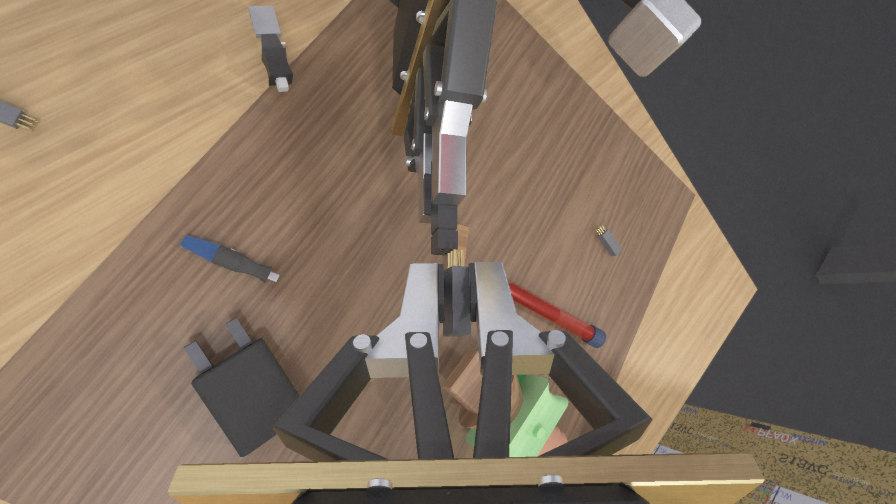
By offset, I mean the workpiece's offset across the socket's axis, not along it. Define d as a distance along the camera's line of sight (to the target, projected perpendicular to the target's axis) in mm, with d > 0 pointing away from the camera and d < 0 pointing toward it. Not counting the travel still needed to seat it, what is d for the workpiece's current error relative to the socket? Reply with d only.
-10.5
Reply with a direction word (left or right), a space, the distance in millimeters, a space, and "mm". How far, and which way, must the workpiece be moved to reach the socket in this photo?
left 3.9 mm
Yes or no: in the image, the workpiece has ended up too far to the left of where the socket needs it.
No
